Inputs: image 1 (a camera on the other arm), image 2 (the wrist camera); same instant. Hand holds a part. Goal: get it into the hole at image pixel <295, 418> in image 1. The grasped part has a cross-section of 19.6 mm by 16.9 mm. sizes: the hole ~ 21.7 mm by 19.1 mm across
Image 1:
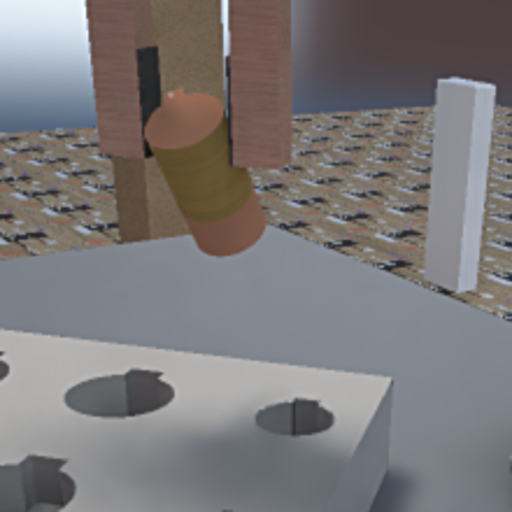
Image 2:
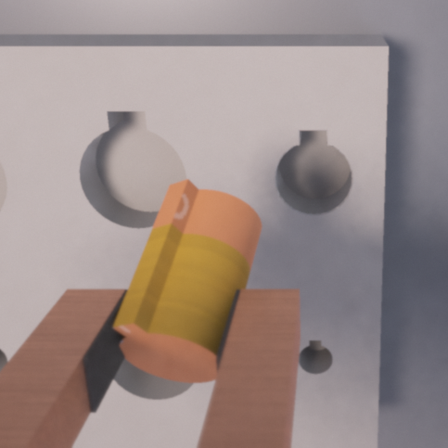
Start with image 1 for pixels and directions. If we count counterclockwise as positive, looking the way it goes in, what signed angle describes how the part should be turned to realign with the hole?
-28°

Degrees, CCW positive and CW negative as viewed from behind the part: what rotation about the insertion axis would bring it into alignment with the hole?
-28°

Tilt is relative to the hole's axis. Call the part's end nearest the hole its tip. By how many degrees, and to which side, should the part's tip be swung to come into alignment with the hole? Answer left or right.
17 degrees, left

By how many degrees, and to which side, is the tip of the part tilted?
17° to the right

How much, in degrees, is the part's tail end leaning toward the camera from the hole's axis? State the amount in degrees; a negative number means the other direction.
27

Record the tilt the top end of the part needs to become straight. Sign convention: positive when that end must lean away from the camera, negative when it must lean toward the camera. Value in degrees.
27°

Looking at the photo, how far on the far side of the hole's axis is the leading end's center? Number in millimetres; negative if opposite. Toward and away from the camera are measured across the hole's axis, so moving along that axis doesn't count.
10.7
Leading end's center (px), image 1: [230, 229]
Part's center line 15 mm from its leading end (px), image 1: [207, 175]
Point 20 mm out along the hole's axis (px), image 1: [294, 338]
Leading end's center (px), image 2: [217, 219]
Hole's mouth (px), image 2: [313, 179]
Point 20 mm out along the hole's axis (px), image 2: [311, 207]
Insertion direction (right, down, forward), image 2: [0.00, -0.34, 0.94]
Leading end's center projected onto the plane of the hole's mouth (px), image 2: [245, 156]
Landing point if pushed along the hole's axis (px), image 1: [236, 400]
